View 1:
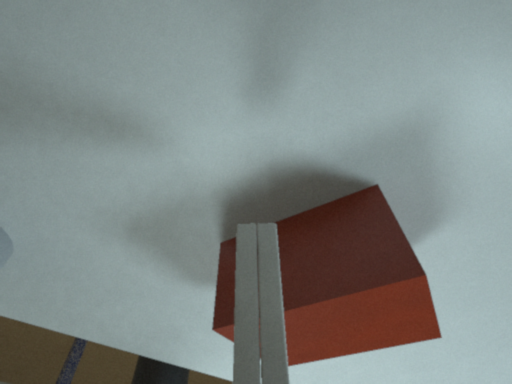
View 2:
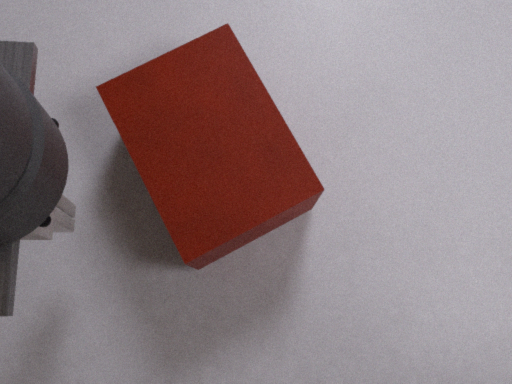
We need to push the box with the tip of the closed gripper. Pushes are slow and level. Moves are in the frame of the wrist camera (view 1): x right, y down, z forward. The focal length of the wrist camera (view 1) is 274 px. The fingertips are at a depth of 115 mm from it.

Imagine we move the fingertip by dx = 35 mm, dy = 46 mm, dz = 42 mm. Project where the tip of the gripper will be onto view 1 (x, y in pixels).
(316, 300)

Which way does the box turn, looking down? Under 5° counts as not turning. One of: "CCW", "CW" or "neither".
neither

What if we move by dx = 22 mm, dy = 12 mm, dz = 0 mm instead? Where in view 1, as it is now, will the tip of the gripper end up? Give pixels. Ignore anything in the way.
(308, 260)
